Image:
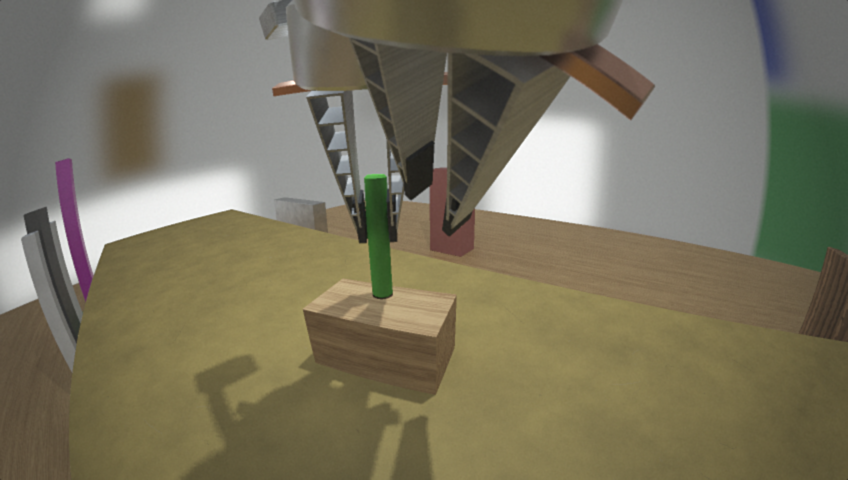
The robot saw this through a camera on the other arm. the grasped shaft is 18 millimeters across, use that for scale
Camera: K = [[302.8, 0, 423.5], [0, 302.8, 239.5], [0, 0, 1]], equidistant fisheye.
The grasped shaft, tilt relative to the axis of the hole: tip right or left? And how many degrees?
0 deg
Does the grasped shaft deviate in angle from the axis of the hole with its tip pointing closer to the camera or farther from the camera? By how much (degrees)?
0 deg
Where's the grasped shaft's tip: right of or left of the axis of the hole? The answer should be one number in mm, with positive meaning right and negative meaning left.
0.0
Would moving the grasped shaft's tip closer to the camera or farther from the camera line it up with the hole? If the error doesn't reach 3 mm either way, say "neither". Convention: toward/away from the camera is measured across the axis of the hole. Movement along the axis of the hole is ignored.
neither
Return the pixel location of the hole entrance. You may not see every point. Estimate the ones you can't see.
(382, 294)
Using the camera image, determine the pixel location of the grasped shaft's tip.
(382, 294)
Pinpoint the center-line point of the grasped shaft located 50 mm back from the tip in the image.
(378, 239)
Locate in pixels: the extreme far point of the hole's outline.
(382, 289)
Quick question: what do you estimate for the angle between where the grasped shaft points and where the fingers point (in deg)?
25 deg
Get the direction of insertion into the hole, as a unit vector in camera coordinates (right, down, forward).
[0.02, 0.95, 0.30]
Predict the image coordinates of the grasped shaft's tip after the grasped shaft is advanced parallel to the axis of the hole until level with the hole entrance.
(382, 294)
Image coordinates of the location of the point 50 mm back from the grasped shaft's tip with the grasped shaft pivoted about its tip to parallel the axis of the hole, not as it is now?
(378, 239)
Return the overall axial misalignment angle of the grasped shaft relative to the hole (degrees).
0 deg
